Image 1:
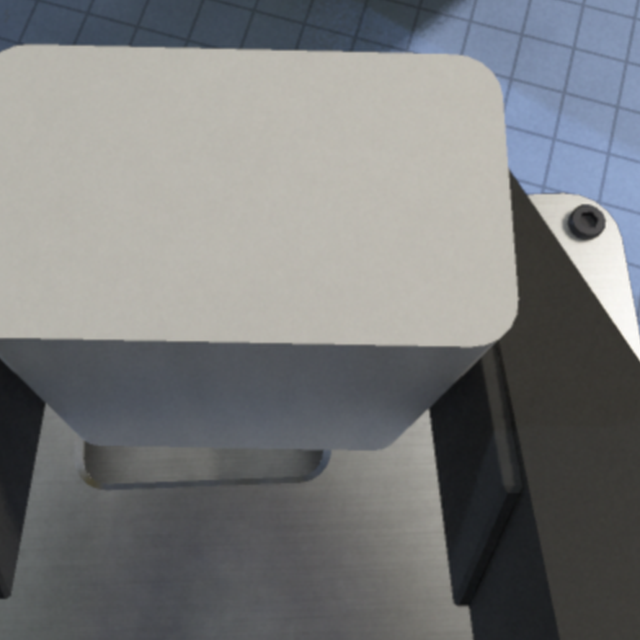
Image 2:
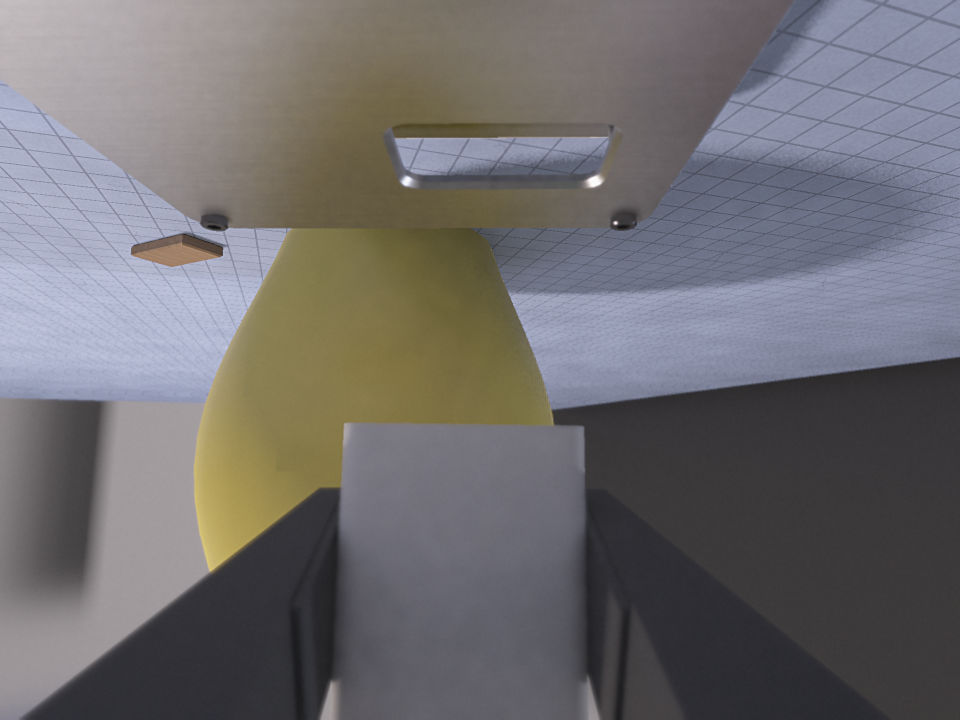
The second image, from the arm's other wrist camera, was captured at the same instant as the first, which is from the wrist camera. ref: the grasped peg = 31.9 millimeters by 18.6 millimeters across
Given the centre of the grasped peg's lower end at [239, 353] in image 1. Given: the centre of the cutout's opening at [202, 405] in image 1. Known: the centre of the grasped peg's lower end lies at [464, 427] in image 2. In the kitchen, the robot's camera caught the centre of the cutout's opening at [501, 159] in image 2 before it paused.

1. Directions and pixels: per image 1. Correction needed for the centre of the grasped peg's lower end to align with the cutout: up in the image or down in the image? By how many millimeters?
3.5 mm up
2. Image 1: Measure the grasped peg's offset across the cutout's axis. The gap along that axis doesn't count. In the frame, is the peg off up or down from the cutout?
down
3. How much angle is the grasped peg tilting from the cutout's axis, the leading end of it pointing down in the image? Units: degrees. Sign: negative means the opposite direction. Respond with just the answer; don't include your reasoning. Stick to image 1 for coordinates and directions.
-1
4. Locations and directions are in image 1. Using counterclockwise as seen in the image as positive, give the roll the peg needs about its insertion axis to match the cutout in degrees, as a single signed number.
3
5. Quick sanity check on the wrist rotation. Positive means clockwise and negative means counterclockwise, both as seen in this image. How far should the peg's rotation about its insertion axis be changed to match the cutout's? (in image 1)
-3°
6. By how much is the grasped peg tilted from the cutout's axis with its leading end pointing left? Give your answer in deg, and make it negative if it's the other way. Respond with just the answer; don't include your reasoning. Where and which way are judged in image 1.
0
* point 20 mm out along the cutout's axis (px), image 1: [195, 372]
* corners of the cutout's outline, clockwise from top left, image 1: [83, 339], [317, 331], [326, 474], [80, 483]
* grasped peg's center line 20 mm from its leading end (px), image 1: [239, 294]
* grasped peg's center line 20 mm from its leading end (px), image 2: [462, 572]
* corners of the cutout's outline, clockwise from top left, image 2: [385, 127], [620, 125], [597, 186], [406, 187]
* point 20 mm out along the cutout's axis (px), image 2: [501, 280]
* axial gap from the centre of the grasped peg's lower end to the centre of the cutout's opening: 42.9 mm
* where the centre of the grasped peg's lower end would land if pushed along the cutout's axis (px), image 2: [468, 148]
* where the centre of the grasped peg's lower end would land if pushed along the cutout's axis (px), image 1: [240, 430]
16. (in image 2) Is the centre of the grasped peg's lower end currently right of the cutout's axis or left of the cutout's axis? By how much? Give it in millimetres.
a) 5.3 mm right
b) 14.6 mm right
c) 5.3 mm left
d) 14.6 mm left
c
